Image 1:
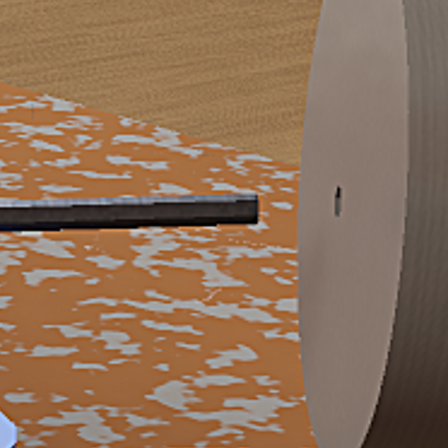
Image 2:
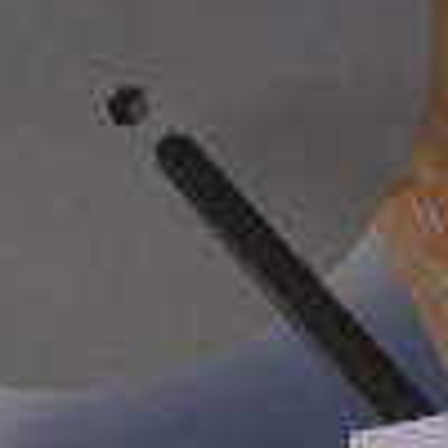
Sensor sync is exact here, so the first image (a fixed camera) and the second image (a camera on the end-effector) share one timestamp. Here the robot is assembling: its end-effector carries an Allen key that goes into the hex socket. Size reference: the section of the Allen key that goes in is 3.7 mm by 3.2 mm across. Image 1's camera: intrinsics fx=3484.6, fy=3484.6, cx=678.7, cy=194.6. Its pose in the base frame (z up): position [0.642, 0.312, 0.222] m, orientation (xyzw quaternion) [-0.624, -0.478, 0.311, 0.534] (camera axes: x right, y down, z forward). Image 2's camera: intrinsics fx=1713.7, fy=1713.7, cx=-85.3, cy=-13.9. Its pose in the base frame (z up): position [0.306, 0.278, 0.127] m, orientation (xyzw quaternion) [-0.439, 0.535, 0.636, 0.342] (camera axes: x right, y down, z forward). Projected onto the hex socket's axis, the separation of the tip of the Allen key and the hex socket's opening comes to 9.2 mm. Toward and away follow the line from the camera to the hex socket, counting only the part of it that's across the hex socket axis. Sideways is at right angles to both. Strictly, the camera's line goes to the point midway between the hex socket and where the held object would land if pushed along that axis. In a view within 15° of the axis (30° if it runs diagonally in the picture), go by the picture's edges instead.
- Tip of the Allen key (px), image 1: [257, 209]
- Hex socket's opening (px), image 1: [338, 202]
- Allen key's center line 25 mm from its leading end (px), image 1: [42, 215]
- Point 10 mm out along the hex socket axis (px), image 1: [253, 198]
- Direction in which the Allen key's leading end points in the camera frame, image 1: [0.97, -0.03, 0.24]
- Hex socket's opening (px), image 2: [129, 106]
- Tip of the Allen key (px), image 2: [173, 150]
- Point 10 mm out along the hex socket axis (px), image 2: [151, 147]
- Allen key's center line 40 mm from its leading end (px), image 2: [368, 377]
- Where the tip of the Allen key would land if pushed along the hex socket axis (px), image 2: [151, 112]
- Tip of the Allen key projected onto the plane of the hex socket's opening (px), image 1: [334, 213]

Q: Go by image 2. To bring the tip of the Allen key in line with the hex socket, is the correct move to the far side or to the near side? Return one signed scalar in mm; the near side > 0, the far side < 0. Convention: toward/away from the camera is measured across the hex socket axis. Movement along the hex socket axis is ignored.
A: +1.6

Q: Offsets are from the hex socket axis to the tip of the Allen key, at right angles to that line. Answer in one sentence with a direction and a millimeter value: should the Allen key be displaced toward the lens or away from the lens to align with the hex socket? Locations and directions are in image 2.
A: It should be displaced 1.6 mm toward the lens.

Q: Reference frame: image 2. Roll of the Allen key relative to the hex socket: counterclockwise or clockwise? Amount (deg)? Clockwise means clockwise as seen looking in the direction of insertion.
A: Hard to tell from this view: probably between 15° clockwise and 14° counterclockwise. I'd look again from closer, or from another side.

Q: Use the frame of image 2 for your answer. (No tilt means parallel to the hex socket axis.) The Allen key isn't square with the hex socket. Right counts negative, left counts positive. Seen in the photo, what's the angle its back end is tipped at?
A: -5°

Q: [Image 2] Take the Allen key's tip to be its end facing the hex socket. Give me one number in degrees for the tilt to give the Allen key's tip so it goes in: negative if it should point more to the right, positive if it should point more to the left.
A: -5°

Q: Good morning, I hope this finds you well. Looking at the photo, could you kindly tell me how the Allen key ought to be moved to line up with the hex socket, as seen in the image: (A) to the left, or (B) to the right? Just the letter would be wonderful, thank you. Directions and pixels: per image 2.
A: A

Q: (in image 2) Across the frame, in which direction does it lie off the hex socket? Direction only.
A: right
